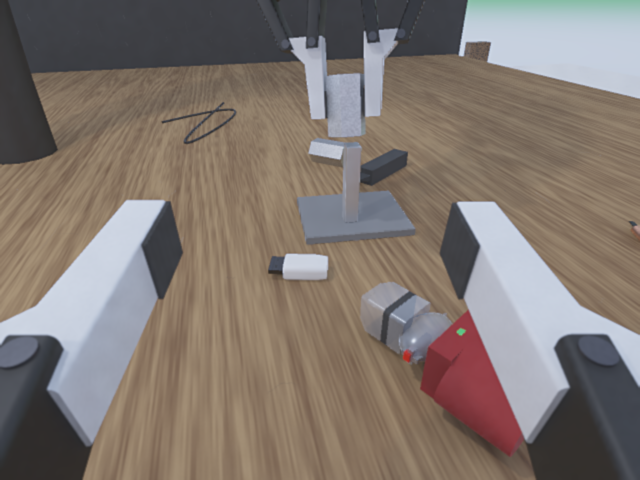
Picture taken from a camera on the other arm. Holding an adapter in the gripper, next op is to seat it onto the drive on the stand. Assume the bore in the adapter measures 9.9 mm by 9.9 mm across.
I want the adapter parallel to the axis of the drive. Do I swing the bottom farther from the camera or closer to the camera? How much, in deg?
12° farther
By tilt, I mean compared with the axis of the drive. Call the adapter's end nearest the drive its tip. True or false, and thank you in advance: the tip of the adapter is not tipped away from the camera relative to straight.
True
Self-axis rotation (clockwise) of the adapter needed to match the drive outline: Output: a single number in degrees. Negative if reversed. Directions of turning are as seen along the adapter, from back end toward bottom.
-27
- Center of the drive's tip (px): (352, 144)
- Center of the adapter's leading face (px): (347, 135)
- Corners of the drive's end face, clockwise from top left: (345, 142), (357, 142), (360, 146), (347, 146)
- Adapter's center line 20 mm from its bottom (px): (345, 101)
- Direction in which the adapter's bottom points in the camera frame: [0.06, 0.94, 0.33]
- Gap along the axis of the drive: 6 mm
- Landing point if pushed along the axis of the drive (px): (346, 145)
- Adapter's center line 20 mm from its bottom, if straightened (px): (348, 102)
